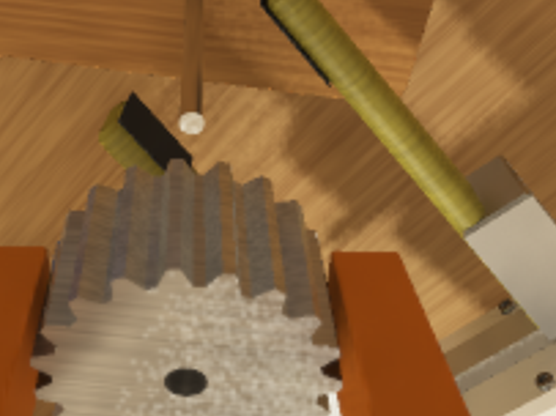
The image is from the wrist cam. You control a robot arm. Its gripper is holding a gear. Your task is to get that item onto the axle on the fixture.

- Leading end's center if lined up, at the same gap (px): (188, 282)
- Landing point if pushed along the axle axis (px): (191, 107)
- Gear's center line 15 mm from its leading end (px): (186, 347)
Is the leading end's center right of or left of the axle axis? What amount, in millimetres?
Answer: Left, 0.2 mm
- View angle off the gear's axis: 45°
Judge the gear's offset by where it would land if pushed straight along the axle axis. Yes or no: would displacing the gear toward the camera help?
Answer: No
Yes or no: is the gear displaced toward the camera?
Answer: Yes
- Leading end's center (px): (187, 263)
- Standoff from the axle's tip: 46.3 mm
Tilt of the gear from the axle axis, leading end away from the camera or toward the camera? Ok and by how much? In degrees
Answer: Toward, 4°
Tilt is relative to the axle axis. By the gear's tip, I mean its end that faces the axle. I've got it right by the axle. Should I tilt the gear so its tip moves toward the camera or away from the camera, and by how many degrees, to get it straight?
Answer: Tip away from the camera, 4°
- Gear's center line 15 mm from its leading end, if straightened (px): (186, 341)
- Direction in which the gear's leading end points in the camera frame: [0.03, -0.53, 0.85]
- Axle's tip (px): (191, 123)
